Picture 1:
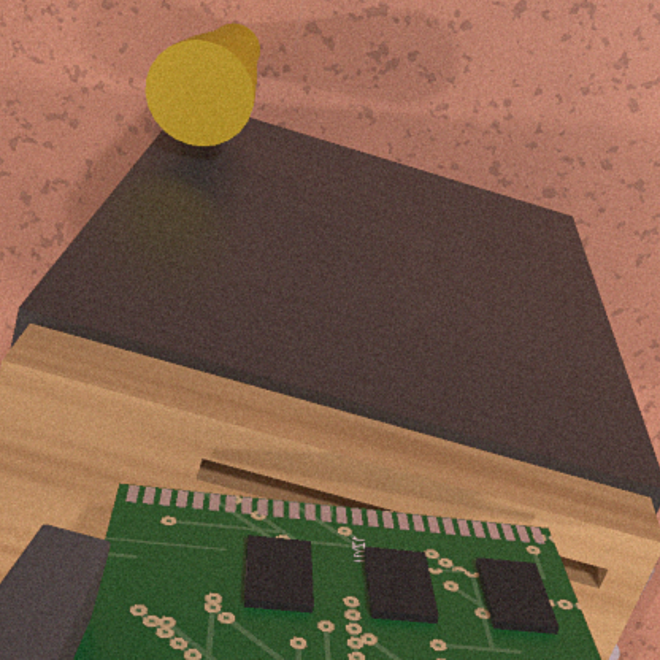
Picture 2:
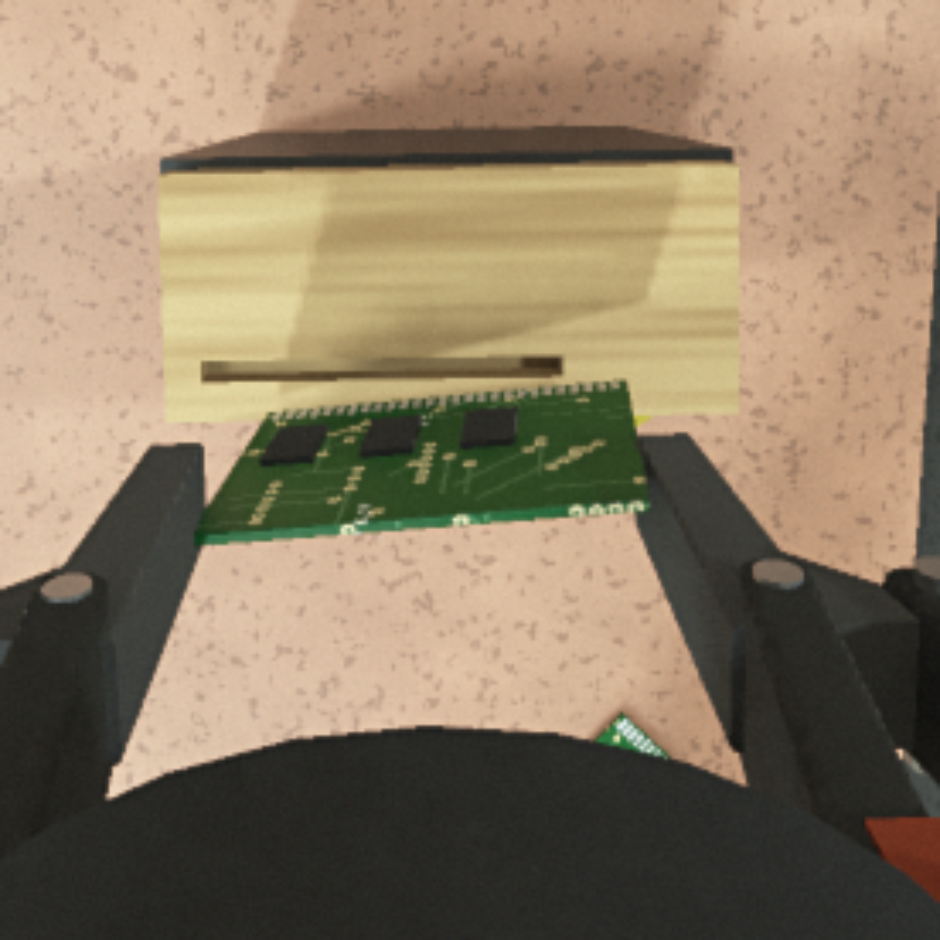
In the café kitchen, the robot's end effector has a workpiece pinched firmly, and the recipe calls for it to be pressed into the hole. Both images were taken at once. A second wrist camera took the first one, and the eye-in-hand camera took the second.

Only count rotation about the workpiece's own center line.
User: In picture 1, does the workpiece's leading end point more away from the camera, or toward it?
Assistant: away
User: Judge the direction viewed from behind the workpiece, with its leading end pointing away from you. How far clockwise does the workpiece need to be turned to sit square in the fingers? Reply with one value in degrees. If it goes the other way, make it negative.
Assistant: 6.7
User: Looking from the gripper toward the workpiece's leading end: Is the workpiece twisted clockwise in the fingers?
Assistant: no
